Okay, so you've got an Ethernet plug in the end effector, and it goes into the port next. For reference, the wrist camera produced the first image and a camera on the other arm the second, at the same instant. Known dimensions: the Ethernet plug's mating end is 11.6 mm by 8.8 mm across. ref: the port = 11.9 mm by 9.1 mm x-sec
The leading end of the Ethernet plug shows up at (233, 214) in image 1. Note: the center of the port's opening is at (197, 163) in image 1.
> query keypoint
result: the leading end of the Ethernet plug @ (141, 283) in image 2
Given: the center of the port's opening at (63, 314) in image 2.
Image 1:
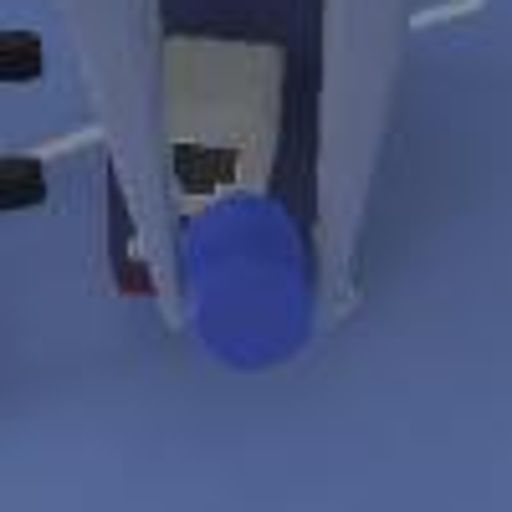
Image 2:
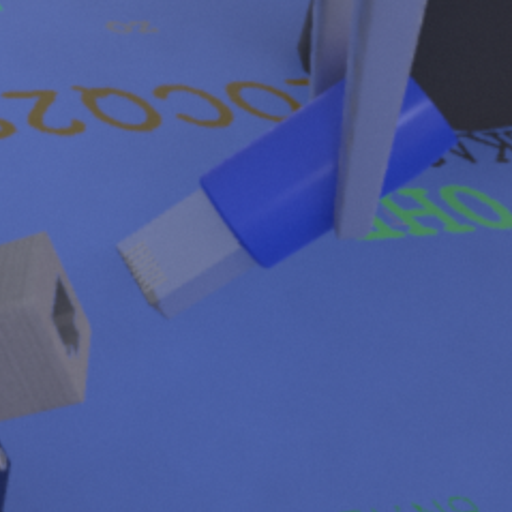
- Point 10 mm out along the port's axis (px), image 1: (187, 195)
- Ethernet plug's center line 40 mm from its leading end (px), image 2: (396, 116)
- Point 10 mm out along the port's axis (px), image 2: (131, 296)
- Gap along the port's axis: 10.4 mm
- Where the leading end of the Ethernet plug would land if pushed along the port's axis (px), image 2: (72, 301)
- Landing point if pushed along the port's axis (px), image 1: (242, 181)
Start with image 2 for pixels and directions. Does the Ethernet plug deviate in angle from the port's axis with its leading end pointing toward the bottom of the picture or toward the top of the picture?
Down
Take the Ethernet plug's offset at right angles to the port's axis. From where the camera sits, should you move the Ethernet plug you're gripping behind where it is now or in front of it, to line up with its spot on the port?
In front
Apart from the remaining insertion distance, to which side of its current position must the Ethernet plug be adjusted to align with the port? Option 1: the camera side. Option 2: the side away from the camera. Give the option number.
1
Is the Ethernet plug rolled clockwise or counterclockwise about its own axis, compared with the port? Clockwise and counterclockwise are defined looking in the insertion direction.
Counterclockwise
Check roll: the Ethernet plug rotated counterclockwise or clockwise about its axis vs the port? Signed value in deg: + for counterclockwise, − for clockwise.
32
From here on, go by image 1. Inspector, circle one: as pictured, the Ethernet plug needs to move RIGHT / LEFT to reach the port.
Left
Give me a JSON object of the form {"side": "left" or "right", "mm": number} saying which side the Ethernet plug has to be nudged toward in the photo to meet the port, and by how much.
{"side": "left", "mm": 7.3}
